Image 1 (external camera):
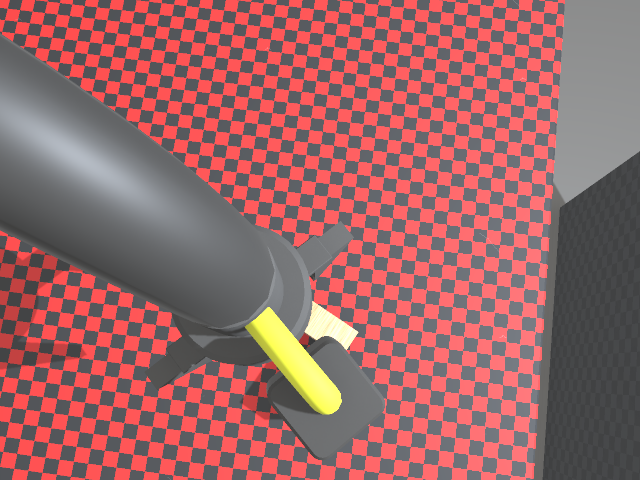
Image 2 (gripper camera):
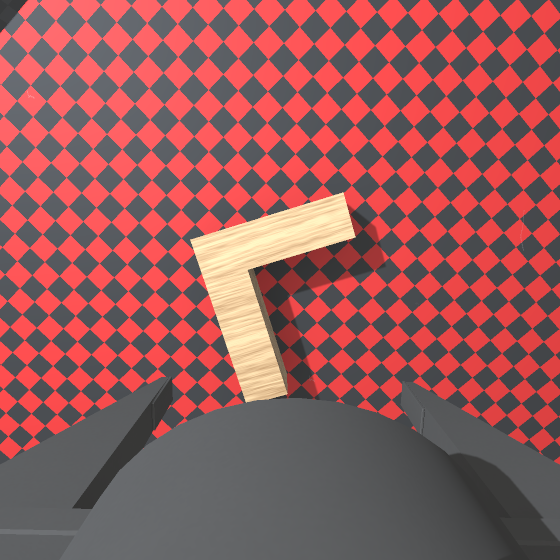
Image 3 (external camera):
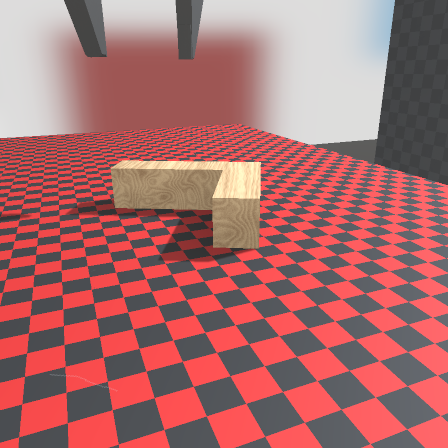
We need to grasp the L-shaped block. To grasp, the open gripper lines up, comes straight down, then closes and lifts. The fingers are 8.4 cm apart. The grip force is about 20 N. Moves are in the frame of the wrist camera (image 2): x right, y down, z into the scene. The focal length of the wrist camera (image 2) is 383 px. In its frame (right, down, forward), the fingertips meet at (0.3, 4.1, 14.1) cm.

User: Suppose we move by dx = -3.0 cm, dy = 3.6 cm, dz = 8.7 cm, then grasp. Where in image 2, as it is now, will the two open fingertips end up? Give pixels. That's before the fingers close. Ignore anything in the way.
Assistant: (163, 407) and (304, 409)

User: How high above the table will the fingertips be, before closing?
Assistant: 1.1 cm

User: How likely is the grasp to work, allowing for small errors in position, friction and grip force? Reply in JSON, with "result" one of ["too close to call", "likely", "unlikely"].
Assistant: {"result": "unlikely"}

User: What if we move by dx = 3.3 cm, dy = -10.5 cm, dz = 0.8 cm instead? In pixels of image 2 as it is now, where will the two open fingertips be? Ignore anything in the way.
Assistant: (262, 111) and (480, 115)

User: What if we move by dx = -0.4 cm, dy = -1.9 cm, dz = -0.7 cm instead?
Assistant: (154, 338) and (395, 343)
